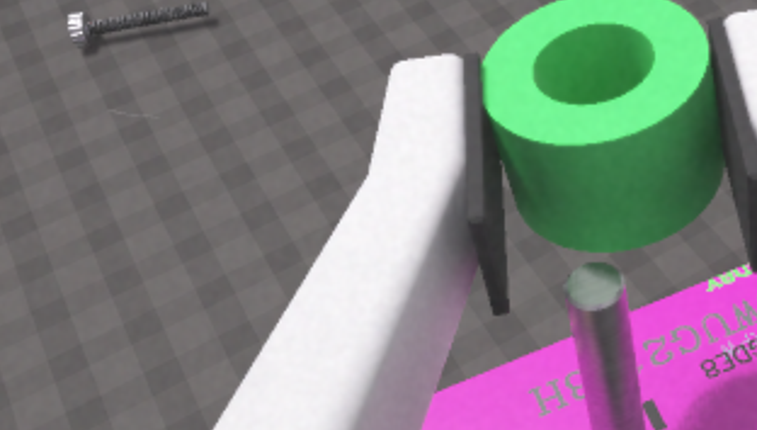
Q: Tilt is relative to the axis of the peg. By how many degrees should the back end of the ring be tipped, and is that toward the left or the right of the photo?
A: 4°, toward the right.
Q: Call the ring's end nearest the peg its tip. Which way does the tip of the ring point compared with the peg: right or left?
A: Right
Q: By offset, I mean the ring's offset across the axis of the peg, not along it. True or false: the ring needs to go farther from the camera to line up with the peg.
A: False
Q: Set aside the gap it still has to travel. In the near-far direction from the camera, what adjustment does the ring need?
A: Move it nearer the camera.
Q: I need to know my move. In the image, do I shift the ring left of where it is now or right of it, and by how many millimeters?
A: Left of it, 4.6 mm
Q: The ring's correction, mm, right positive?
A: -4.6 mm
